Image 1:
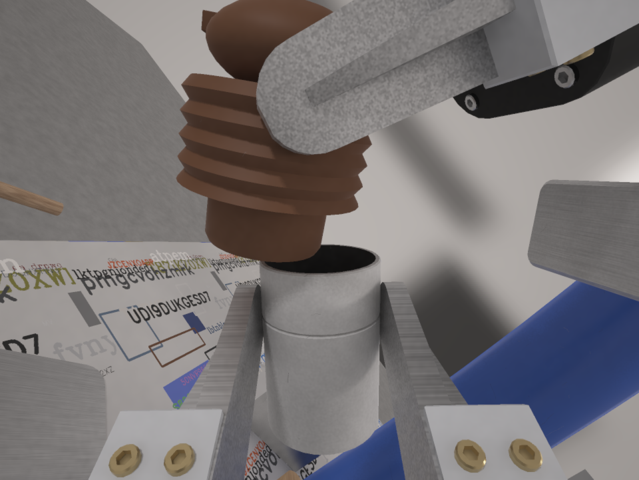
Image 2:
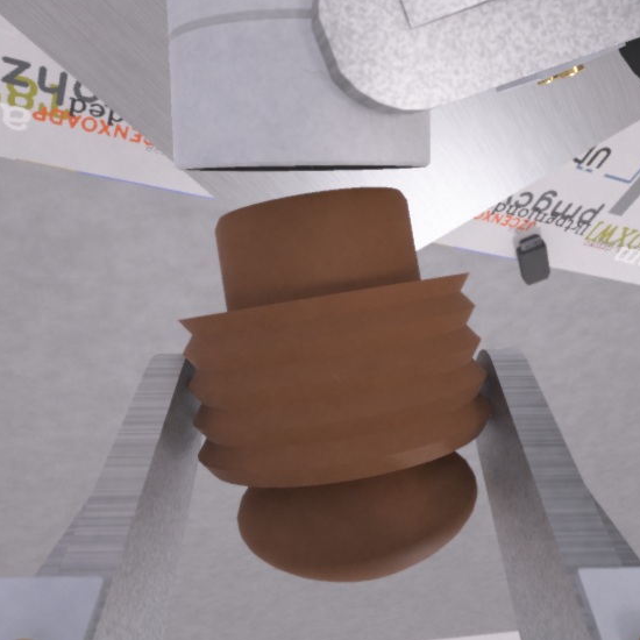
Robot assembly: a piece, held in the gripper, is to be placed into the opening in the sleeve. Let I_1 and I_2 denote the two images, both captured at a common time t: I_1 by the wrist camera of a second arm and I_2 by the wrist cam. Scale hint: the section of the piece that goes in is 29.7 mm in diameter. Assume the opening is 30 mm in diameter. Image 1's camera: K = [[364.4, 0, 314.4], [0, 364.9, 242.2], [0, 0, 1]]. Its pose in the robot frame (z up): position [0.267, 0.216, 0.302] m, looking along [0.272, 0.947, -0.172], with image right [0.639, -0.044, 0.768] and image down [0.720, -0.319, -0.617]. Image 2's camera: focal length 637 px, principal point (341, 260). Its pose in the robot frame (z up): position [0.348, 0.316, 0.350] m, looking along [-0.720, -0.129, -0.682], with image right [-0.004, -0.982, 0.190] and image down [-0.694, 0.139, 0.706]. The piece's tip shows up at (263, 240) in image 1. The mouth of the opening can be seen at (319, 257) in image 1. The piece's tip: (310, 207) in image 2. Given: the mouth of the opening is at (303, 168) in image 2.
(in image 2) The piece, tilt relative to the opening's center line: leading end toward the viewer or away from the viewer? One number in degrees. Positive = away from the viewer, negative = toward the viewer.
10
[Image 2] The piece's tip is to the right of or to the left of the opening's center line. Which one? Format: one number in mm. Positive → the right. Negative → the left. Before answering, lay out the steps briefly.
Leading end at (310, 207), opening at (303, 168)
Gap along the axis ≈ 5.6 mm
Pushed straight in, it lands at (309, 170)
Its miss has a component of 6.0 px to the right
Scale that way ≈ 7.09 px/mm
Offset = 6.0 / 7.09 = 0.8 mm
Answer: 0.8
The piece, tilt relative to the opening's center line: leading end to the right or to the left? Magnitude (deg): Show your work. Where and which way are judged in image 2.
Leading end at (310, 207)
50 mm back along its center line: (363, 535)
If it were straight, that would be at (315, 515)
The difference has a component of 44.6 px to the right
At about 6.39 px/mm, that's 44.6 / 6.39 = 7.0 mm
Its tail end leans asin(7.0 / 50) = 8° that way, so its leading end points to the left
Answer: Left, 8°
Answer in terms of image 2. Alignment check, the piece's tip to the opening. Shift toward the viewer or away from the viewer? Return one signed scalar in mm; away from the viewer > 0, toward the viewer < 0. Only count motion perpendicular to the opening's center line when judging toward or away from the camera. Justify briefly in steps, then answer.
Image 2: leading end at (310, 207), opening at (303, 168)
Image 1: leading end at (263, 240), opening at (319, 257)
Let g be the gap along the axis, d the offset away from image 2's camera, and s the offset to the right in image 2
s ≈ 0.8 mm
In image 2 it looks 6.0 mm out along the axis: 1.0 g + 0.02 d = 6.0
In image 1 it looks -14.5 mm across the axis (right is positive): -0.99 d + 0.14 s = -14.5
Solving: g = 5.7 mm, d = 14.8 mm
Answer: -14.8
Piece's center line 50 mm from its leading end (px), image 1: (293, 23)
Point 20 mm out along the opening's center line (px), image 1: (318, 182)
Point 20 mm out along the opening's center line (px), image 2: (306, 320)
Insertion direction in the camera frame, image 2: [-0.01, -0.99, -0.12]
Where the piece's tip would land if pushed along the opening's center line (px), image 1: (264, 261)
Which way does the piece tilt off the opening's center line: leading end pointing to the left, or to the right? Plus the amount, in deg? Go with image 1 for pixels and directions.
Left, 11°
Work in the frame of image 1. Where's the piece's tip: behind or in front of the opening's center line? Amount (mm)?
In front, 1.8 mm
